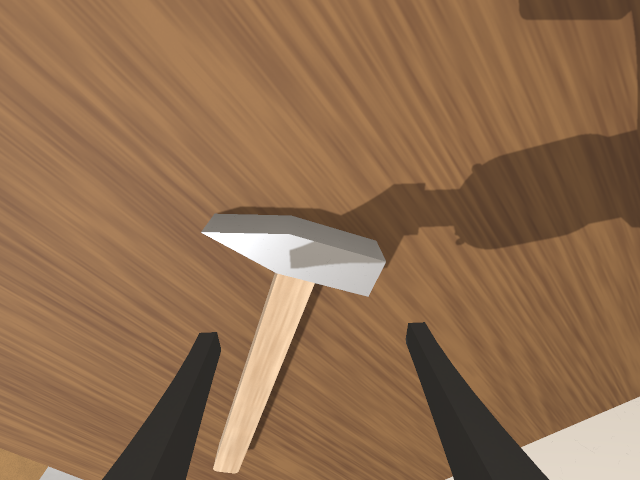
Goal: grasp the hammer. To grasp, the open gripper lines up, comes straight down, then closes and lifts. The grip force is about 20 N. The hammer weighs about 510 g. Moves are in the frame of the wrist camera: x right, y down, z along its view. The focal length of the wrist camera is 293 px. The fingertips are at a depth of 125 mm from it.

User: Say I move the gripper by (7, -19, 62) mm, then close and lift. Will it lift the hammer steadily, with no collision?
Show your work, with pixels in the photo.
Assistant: Open fingertips: (264, 275) and (388, 270)
Their height above the table: 14 mm
Way in: clear.
The fingers overlap it by 13 mm from their tips.
Width at the pads: 64 mm
Once gripped, the pads press on it about 20° from head-on.
Weight: about 510 g
Center of mass: (301, 272), 15 mm horizontally from the middle of where it's gripped
The pads can hold that.
Answer: Yes

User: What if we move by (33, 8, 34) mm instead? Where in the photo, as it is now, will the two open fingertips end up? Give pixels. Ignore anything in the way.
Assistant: (301, 332) and (448, 325)

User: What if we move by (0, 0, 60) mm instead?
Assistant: (252, 307) and (378, 301)
